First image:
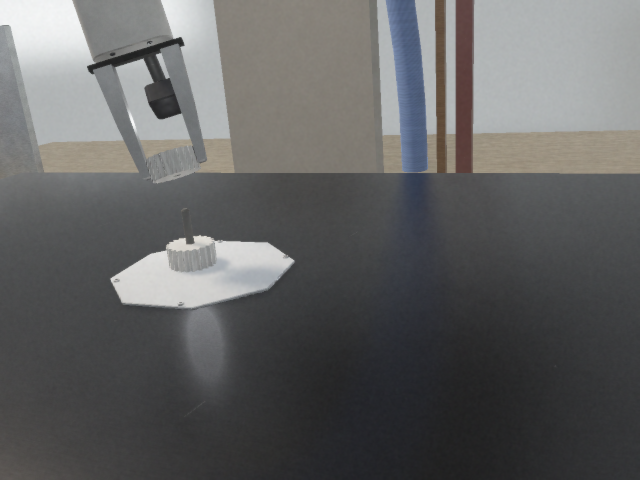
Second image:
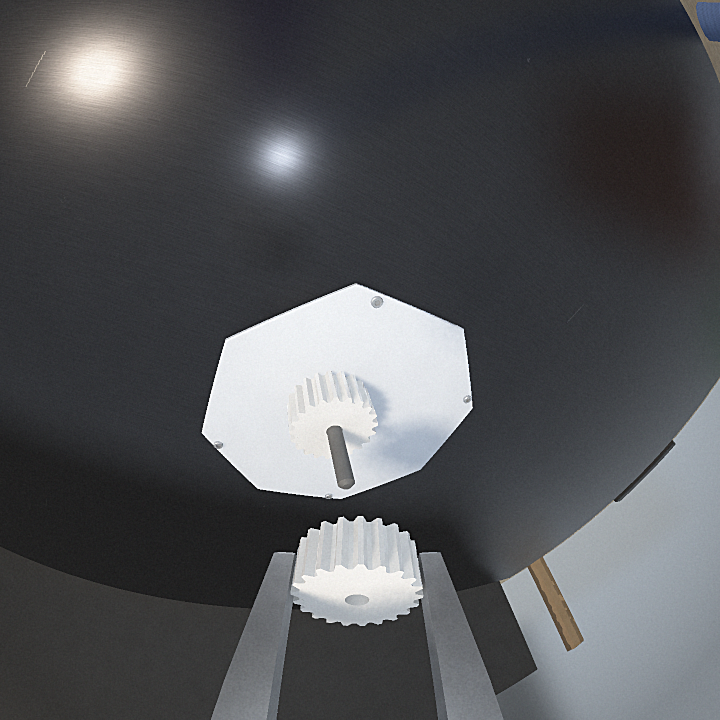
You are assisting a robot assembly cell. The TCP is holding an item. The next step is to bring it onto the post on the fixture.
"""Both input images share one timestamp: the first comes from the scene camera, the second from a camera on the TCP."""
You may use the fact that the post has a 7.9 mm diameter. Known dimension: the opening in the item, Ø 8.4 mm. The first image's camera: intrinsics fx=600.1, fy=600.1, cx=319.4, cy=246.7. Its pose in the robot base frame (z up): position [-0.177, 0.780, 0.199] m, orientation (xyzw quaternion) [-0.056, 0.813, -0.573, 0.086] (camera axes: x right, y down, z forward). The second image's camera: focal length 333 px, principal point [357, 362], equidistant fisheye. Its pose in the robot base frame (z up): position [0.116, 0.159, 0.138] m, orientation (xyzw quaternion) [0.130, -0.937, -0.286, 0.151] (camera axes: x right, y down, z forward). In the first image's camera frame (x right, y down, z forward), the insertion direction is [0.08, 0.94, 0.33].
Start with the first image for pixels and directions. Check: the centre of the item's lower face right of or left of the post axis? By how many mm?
2.5 mm left
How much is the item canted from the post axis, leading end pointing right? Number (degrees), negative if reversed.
10
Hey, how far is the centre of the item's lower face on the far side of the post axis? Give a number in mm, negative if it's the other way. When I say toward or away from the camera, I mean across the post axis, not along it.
-0.9
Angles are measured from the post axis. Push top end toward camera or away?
toward
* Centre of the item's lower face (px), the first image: [177, 175]
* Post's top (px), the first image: [185, 208]
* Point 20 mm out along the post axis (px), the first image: [181, 188]
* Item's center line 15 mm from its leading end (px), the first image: [171, 160]
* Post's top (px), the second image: [347, 486]
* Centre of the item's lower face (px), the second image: [357, 554]
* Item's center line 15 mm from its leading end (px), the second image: [357, 586]
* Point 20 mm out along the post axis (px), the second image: [356, 526]
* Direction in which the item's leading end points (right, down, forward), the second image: [0.00, -0.34, 0.94]
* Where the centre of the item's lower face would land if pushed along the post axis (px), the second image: [341, 489]
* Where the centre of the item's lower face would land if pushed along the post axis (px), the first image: [182, 209]
